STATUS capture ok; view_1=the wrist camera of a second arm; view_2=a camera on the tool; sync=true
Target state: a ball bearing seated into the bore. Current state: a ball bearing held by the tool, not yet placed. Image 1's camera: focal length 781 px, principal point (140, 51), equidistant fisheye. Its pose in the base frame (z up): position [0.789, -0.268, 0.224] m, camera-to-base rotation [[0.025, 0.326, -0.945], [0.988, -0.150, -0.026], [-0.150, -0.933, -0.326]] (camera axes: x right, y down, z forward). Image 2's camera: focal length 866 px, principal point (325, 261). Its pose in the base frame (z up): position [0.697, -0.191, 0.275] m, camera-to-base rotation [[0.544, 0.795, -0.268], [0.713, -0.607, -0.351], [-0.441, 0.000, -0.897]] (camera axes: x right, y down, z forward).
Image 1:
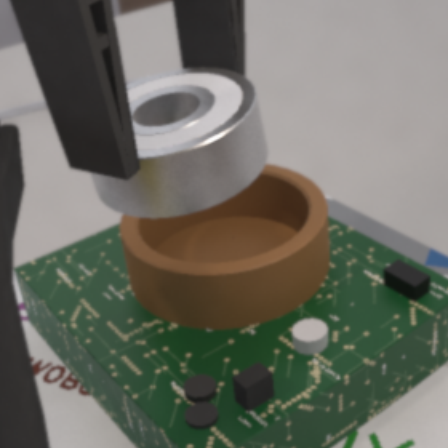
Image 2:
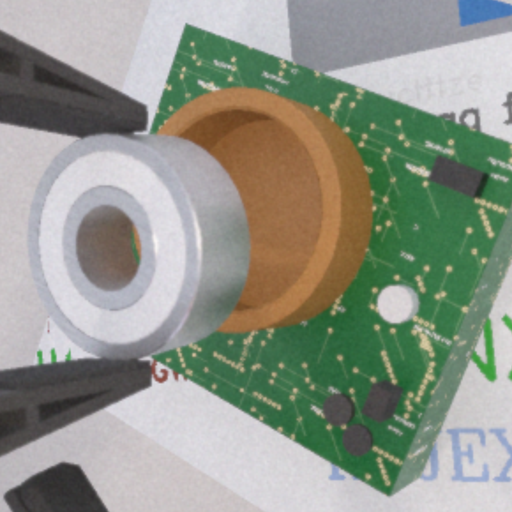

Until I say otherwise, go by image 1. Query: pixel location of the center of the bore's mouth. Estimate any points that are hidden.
(222, 211)
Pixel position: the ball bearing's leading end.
(181, 164)
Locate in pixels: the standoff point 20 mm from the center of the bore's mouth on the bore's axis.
(213, 136)
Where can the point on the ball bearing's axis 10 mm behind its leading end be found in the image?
(170, 126)
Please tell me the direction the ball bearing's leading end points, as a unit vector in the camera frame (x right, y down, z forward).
[0.25, 0.90, 0.37]
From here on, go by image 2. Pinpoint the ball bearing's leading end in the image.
(162, 241)
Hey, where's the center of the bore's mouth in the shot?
(229, 210)
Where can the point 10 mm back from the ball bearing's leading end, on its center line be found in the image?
(125, 246)
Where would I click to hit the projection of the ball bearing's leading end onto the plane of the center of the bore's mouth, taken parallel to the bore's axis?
(207, 243)
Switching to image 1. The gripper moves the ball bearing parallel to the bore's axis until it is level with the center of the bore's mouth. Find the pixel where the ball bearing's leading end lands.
(189, 221)
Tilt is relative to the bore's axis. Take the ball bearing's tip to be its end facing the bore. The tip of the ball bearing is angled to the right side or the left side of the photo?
It is angled to the right side.
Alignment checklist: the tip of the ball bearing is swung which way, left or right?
right
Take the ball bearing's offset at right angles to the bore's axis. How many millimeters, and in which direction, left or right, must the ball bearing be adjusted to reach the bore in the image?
8.1 mm, right
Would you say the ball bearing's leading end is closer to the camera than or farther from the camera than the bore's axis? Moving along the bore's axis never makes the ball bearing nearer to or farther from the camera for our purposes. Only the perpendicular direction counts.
closer
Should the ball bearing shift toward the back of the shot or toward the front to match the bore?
Toward the back
